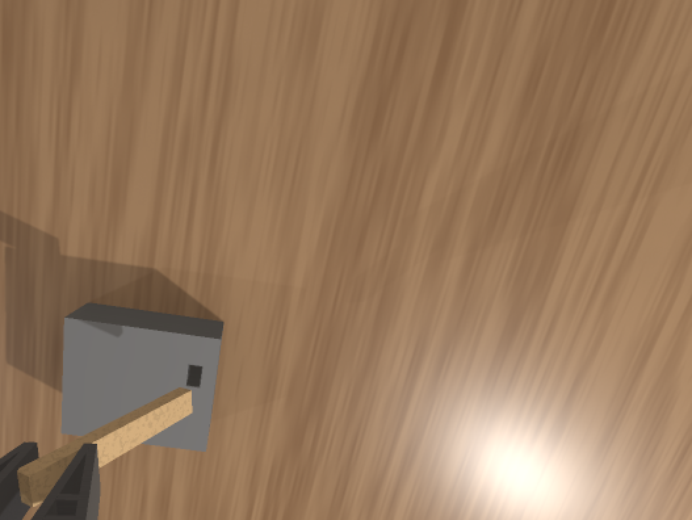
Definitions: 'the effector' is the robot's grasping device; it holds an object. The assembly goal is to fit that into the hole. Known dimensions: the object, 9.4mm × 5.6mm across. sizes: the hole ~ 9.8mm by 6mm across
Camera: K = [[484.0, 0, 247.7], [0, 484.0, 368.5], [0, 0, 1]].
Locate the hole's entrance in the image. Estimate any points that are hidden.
(194, 376)

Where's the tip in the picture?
(186, 400)

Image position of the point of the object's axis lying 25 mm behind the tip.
(141, 424)

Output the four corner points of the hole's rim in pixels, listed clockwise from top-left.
(188, 364), (202, 366), (199, 387), (186, 385)

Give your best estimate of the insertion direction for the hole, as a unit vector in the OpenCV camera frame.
[-0.01, -0.32, 0.95]

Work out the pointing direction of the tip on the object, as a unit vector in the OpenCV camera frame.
[0.50, -0.28, 0.82]

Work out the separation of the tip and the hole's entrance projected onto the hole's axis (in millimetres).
29.2

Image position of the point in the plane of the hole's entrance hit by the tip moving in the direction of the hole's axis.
(193, 374)

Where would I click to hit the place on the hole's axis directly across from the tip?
(186, 401)

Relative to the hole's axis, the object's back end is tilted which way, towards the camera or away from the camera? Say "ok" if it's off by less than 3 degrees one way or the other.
Away

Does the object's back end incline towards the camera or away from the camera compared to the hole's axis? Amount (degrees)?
10 degrees away

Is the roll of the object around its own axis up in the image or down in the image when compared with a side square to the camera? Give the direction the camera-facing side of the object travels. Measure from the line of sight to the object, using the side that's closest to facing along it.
Down

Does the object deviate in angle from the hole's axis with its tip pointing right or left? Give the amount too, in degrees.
29 degrees right

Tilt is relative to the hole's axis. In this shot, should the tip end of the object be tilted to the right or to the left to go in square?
It should be tilted to the left.
